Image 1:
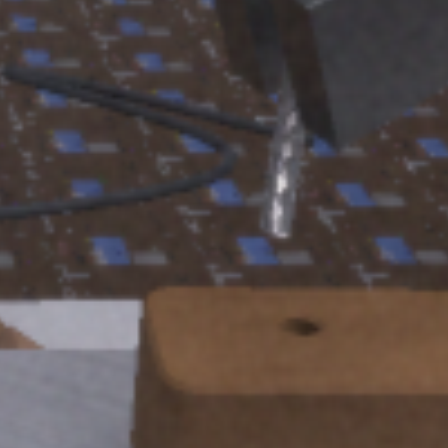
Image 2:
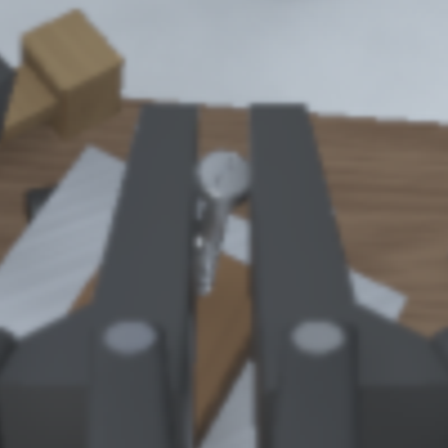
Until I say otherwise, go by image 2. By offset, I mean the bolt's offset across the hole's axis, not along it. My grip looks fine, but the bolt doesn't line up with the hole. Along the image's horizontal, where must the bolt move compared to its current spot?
To the left of it.
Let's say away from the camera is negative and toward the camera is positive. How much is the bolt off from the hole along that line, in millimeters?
-4 mm
